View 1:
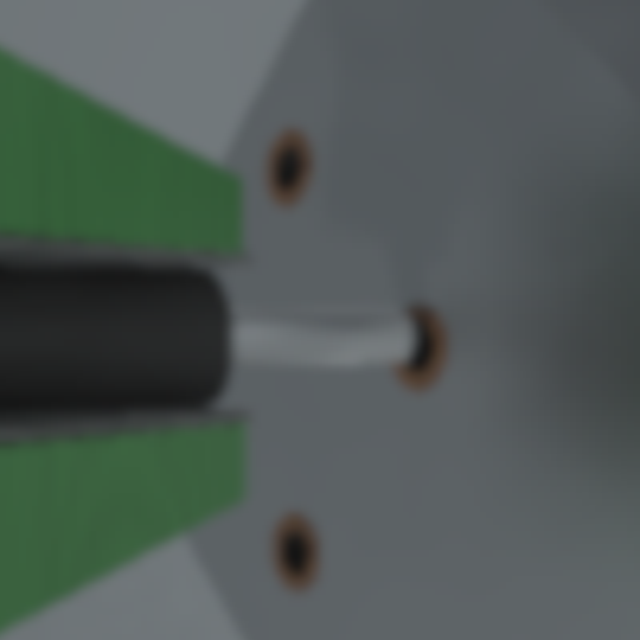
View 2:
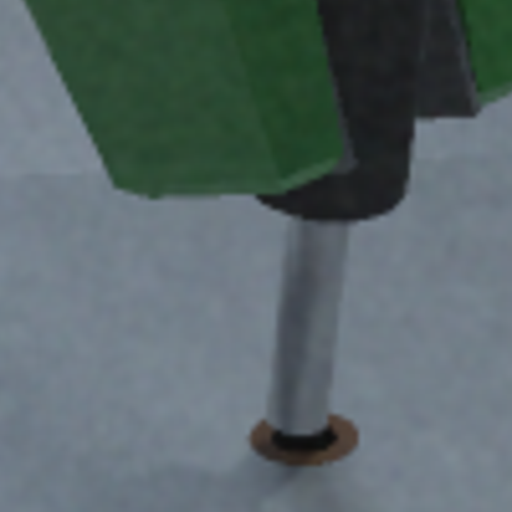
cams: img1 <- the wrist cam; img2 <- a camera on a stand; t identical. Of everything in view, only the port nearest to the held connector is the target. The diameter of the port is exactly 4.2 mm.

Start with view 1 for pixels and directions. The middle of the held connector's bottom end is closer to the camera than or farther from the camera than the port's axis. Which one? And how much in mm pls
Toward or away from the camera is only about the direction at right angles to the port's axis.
0.1 mm farther
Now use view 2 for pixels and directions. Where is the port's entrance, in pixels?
(304,438)
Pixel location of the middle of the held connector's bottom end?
(296,425)
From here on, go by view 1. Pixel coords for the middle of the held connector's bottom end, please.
(405,336)
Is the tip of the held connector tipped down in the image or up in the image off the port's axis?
Up
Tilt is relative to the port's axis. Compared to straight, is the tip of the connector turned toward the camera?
Yes
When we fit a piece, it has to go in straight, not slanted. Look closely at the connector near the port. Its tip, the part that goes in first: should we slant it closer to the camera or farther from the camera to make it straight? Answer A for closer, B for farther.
B
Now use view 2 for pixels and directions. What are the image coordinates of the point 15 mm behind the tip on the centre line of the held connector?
(318,221)
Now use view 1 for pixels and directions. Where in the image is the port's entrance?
(418,347)
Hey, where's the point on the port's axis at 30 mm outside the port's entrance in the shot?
(89,334)
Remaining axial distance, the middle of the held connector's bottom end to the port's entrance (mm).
1.3 mm
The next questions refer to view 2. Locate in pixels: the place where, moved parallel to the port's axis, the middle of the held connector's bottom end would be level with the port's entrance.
(296,443)
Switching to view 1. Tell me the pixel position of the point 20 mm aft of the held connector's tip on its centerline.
(177,338)
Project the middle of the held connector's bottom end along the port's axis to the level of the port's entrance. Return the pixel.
(417,337)
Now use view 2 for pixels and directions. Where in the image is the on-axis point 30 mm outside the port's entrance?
(294,3)
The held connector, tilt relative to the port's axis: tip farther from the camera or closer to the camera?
Farther
